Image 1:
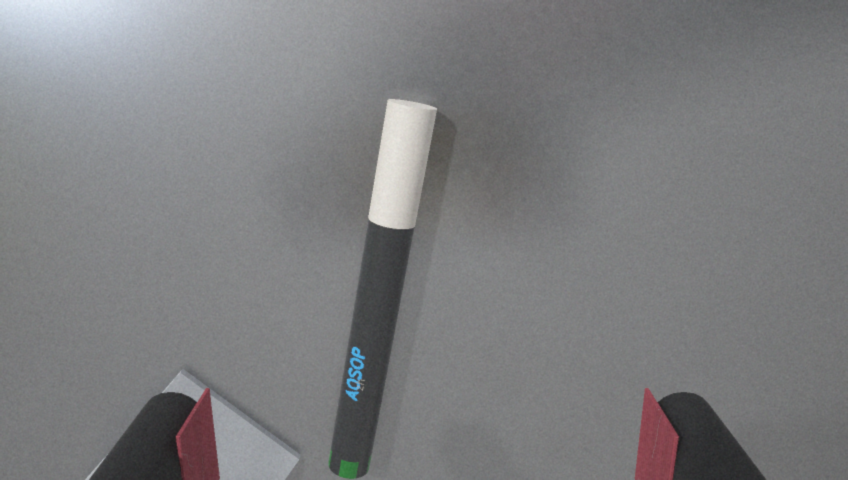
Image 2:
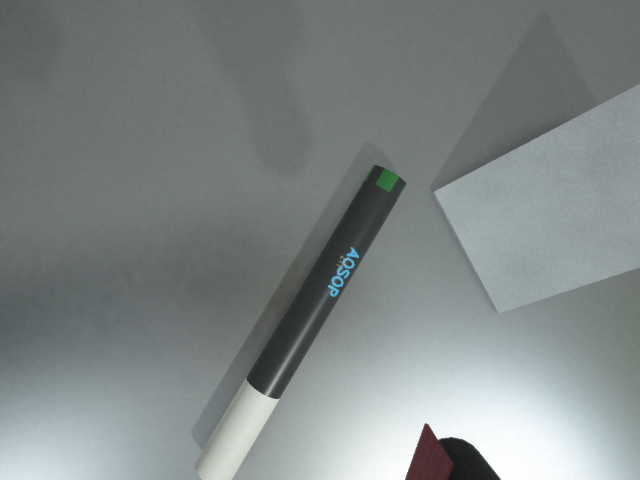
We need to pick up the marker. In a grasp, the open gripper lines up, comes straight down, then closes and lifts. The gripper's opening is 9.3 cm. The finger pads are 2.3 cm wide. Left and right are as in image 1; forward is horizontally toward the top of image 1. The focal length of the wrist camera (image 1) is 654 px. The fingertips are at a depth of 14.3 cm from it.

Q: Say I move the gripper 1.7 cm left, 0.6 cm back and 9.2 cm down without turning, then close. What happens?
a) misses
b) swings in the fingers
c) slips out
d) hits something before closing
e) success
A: e

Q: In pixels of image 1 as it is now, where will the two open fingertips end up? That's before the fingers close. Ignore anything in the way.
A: (247, 296) and (508, 296)

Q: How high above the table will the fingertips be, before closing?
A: 0.7 cm

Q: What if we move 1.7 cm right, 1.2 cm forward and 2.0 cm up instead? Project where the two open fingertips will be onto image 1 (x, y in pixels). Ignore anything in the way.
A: (268, 441) and (774, 441)
